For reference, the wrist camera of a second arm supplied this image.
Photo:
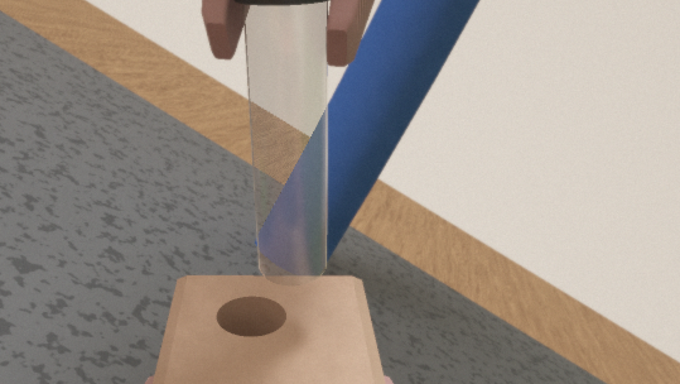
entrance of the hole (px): (251, 315)
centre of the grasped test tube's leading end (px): (292, 269)
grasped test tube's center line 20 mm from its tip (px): (289, 144)
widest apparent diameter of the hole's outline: 70 px
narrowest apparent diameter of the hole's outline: 40 px
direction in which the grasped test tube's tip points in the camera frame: [0.03, 0.85, 0.52]
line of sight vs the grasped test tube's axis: 60°
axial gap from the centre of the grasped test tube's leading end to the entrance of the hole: 10 mm
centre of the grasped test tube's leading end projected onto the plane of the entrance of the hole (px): (291, 321)
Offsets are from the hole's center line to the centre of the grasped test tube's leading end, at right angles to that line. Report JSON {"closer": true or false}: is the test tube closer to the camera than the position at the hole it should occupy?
{"closer": true}
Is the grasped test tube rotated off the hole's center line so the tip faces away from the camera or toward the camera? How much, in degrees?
1° toward
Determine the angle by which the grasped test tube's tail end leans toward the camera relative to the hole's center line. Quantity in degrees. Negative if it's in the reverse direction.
-1
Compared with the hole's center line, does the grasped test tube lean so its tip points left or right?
right
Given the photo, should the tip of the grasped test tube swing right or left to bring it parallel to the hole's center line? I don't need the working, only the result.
left
